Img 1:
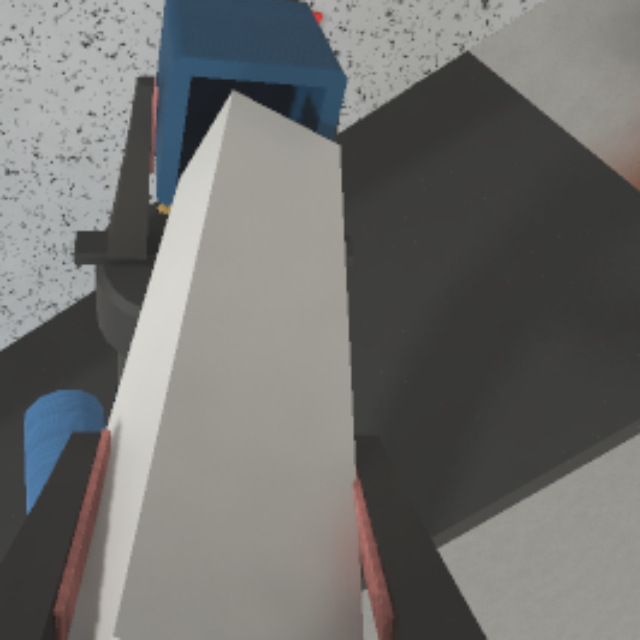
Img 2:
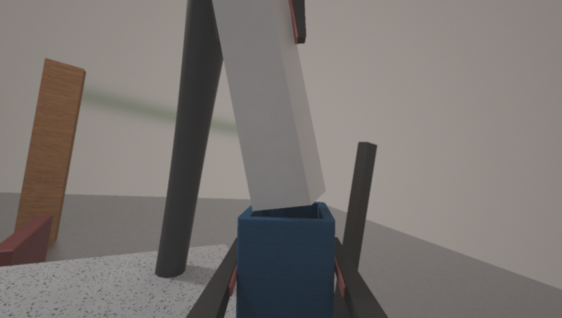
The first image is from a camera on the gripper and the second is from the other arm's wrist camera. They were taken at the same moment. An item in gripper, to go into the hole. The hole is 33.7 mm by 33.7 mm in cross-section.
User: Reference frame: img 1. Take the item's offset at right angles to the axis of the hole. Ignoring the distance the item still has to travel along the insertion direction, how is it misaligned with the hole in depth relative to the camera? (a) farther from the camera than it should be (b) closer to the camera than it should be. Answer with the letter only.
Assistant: a
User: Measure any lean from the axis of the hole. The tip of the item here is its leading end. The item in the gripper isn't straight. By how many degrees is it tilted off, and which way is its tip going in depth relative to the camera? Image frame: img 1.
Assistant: 4°, tip away from the camera
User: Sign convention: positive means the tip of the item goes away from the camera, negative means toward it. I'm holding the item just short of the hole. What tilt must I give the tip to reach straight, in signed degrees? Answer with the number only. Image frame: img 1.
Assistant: -4
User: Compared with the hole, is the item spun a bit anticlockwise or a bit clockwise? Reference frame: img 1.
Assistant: clockwise
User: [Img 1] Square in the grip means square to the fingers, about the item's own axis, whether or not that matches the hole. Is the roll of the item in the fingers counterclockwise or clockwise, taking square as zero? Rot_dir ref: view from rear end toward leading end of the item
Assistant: clockwise
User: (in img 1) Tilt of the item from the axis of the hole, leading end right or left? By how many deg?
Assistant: right, 11°
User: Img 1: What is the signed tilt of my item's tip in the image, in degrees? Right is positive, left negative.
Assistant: 11°
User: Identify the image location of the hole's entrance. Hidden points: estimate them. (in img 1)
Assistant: [248, 141]
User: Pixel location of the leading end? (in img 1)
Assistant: [257, 162]
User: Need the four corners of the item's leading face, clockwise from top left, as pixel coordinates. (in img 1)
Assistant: [233, 90], [339, 145], [279, 228], [179, 179]
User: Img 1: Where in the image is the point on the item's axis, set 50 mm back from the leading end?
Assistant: [239, 297]
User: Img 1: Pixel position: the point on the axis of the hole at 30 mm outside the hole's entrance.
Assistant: [266, 212]
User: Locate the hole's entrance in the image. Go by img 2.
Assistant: [288, 208]
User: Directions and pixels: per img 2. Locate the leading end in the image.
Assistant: [292, 200]
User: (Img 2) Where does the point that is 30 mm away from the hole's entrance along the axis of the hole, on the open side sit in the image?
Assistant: [289, 152]
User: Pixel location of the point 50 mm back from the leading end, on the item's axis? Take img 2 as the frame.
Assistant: [273, 105]
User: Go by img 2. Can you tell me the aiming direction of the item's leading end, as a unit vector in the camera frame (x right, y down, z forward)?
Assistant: [0.19, 0.98, -0.02]
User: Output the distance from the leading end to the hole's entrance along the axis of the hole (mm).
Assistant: 5.2 mm
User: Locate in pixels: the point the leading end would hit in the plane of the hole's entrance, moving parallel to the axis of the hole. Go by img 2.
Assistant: [291, 210]
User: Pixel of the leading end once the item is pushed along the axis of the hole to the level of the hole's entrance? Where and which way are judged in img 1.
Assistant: [254, 151]
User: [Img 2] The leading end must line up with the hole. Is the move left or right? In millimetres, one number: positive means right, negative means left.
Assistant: -1.9
